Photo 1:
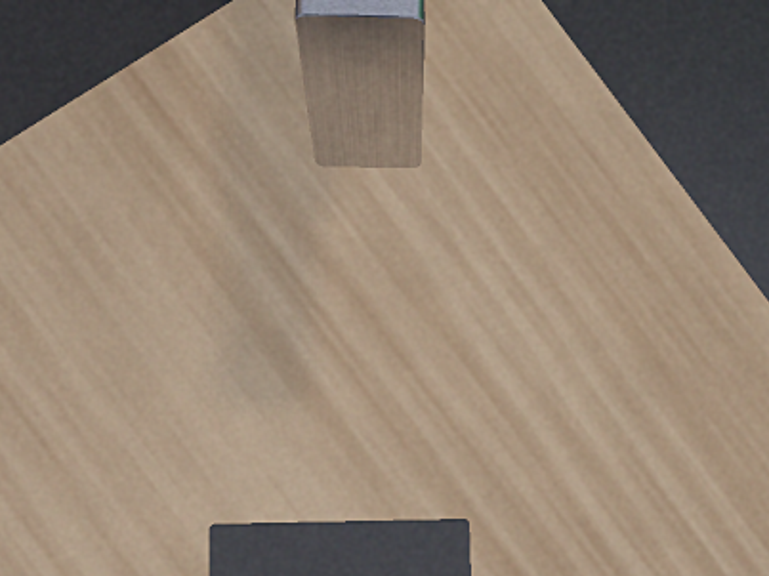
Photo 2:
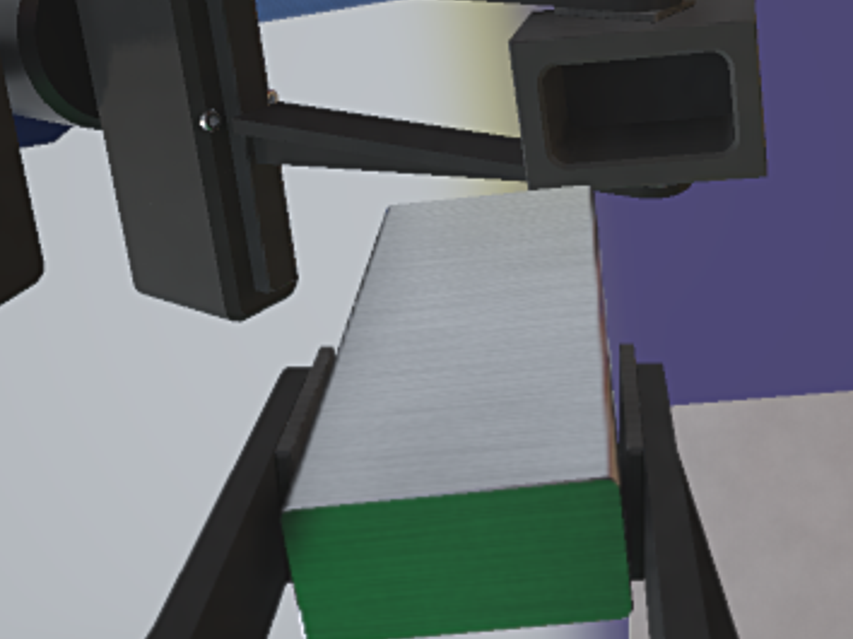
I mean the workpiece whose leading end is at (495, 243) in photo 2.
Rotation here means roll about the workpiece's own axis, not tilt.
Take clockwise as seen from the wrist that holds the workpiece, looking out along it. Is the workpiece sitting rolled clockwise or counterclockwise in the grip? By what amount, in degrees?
counterclockwise, 5 degrees
